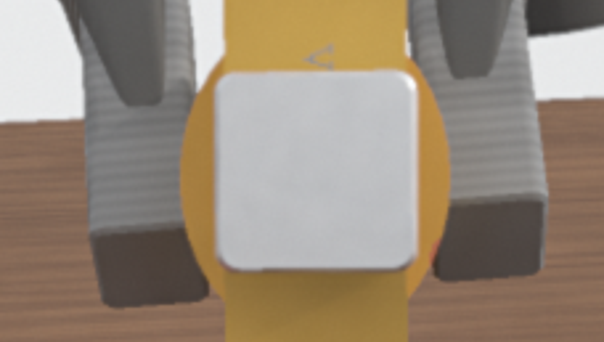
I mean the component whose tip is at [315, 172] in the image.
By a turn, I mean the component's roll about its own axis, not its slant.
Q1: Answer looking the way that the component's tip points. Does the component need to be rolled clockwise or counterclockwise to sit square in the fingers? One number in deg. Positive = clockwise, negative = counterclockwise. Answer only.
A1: 4
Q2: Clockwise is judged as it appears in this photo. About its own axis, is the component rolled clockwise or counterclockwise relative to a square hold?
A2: Clockwise
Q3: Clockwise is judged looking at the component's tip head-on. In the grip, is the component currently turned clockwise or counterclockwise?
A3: Clockwise
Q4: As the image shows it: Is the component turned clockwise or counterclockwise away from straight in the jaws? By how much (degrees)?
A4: Clockwise, 4°
